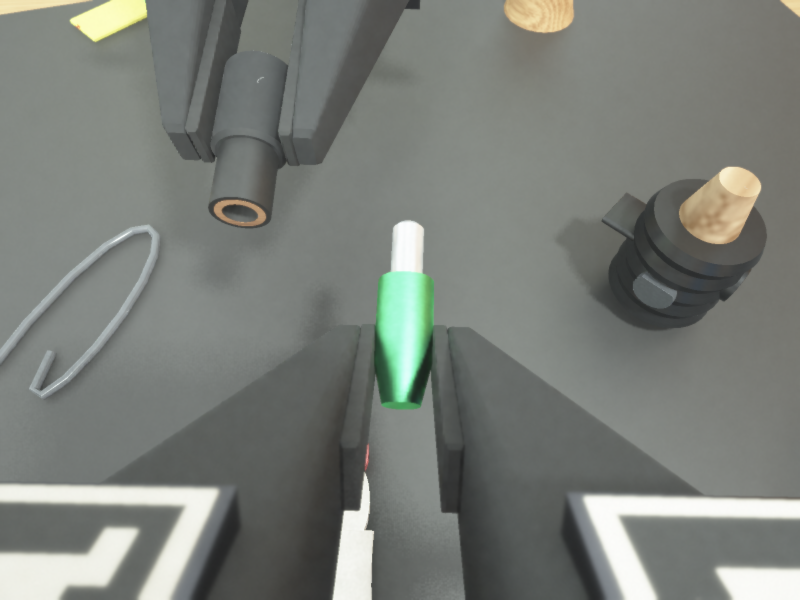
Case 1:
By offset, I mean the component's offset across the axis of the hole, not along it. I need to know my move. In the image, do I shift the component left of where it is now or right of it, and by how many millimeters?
Left of it, 29.4 mm
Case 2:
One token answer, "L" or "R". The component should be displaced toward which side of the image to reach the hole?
L
